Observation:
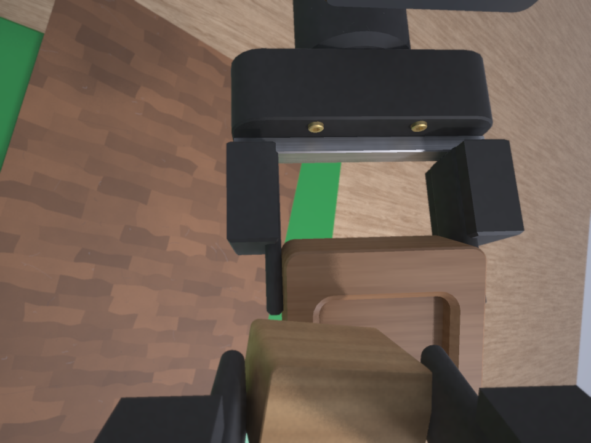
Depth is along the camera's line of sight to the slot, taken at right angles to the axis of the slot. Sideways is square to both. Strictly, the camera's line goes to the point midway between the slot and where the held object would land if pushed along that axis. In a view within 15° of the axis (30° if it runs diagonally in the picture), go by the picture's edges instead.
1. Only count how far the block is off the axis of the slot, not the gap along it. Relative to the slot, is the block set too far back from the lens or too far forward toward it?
Too far forward toward the lens, 11.2 mm.
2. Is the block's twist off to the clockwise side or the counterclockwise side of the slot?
clockwise
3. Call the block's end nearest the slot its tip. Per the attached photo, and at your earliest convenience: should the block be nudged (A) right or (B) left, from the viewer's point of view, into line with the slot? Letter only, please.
A
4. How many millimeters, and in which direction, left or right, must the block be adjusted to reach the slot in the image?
20.3 mm, right
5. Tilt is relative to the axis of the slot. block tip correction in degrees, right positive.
9
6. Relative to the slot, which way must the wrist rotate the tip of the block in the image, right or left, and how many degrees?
Right, 9 degrees
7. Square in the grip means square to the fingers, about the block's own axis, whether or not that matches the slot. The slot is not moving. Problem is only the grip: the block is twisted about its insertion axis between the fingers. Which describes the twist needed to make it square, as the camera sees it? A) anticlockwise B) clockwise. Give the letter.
A
